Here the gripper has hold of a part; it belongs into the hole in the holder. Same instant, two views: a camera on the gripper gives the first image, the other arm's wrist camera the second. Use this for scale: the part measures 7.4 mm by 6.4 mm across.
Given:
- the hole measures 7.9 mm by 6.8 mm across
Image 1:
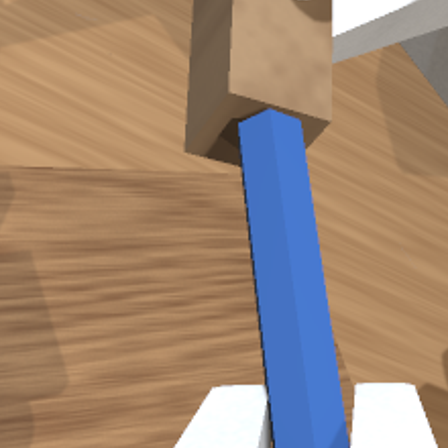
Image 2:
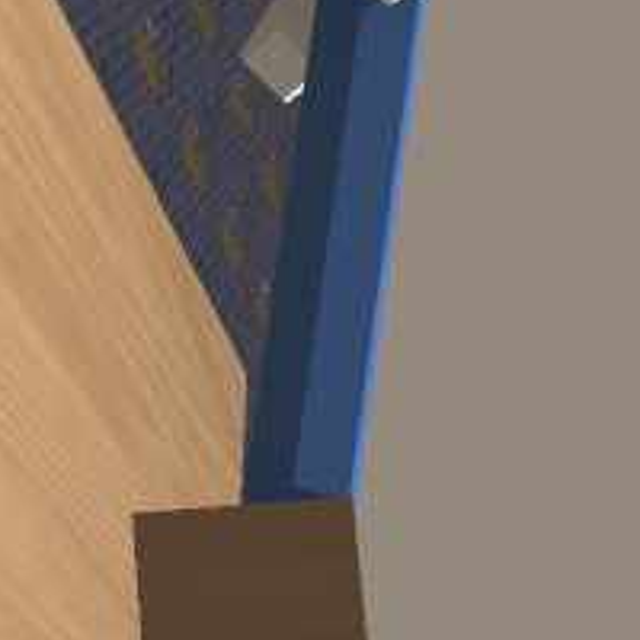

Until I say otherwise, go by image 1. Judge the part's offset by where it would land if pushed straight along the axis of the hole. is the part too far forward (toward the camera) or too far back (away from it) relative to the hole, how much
too far forward, 3.2 mm
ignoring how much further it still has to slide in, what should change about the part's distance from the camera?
make it farther
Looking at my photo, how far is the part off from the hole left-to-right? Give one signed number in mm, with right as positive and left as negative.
+1.3 mm
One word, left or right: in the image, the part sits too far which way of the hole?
right
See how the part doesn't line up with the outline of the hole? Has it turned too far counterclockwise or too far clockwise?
counterclockwise
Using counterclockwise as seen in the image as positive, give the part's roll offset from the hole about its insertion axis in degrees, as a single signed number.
23
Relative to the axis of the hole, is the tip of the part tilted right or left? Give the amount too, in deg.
7 deg left
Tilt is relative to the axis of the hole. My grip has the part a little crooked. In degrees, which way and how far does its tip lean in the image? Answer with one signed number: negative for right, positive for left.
7°
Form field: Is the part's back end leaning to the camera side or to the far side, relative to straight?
The back end leans 11° to the camera side.
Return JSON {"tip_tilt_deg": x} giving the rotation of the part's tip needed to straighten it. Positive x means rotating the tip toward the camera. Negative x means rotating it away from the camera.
{"tip_tilt_deg": 11}
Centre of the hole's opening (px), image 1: [256, 137]
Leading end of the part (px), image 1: [269, 134]
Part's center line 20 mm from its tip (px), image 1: [289, 289]
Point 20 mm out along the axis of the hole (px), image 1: [250, 309]
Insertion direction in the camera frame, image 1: [0.01, -0.93, 0.36]
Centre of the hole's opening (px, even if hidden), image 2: [243, 535]
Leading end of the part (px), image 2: [299, 505]
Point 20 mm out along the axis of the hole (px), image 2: [216, 228]
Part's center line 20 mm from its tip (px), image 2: [343, 198]
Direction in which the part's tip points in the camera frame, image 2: [-0.13, 0.97, -0.18]
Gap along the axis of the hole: 1.6 mm
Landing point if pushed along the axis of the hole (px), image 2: [301, 531]
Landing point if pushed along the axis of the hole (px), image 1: [269, 120]
